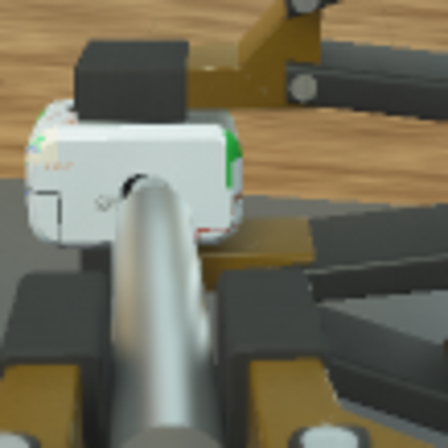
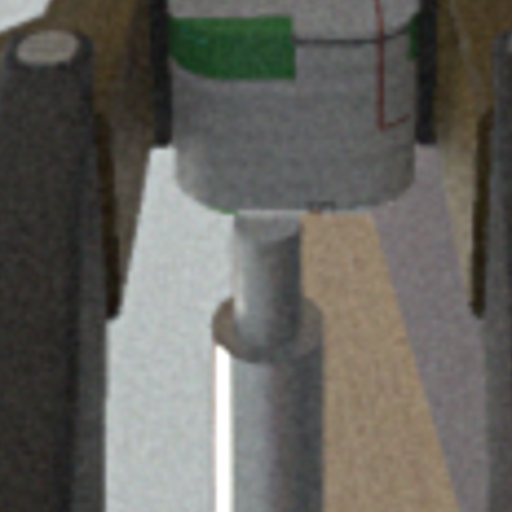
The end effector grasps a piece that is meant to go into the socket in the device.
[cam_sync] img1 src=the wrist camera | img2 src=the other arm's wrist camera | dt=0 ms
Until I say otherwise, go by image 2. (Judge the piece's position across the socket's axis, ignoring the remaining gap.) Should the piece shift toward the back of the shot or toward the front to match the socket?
Toward the back
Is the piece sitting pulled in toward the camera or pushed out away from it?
Pulled in toward the camera, 2 mm.
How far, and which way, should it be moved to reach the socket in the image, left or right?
4 mm right
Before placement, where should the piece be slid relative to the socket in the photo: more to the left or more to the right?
It should be slid more to the right.
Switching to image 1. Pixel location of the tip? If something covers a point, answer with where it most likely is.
(151, 195)
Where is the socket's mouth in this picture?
(141, 194)
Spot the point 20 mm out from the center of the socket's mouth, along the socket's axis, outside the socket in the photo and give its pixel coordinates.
(141, 238)
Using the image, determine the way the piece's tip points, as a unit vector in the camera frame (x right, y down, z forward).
[-0.07, -0.28, 0.96]
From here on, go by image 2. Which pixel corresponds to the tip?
(266, 221)
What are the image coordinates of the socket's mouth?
(301, 120)
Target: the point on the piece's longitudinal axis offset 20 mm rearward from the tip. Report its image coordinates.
(268, 386)
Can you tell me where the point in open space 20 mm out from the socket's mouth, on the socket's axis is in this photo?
(302, 287)
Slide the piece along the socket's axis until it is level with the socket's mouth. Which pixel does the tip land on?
(265, 129)
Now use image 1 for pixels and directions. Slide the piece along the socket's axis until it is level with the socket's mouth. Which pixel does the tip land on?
(151, 174)
